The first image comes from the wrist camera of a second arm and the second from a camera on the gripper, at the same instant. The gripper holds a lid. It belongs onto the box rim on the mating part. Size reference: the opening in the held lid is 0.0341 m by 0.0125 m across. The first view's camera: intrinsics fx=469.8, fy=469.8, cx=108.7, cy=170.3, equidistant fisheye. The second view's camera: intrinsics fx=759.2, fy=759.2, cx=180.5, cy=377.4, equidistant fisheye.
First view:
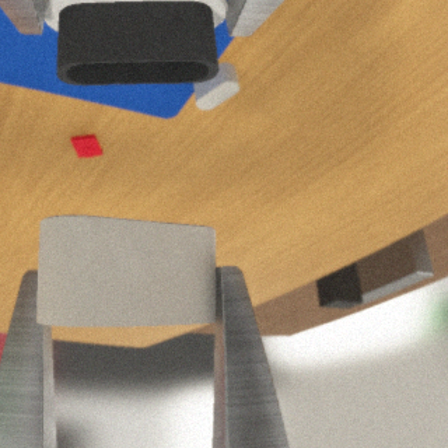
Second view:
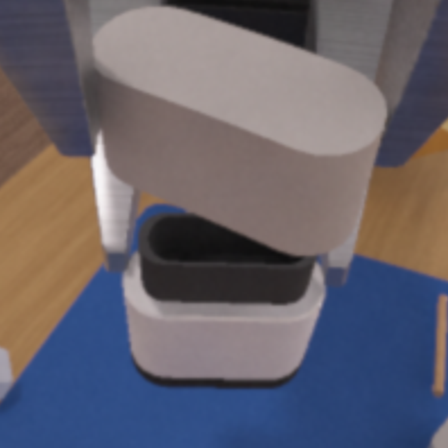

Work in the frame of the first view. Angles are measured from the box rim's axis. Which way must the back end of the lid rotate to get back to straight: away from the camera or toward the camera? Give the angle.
Away from the camera, 2°
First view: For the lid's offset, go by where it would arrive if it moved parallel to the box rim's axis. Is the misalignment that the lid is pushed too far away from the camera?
Yes
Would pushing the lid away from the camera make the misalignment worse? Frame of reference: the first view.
Yes
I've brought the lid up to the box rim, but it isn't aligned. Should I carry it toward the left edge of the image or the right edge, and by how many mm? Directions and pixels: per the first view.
The right edge, 2.0 mm
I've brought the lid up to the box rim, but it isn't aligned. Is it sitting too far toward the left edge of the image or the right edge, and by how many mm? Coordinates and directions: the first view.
The left edge, 2.0 mm
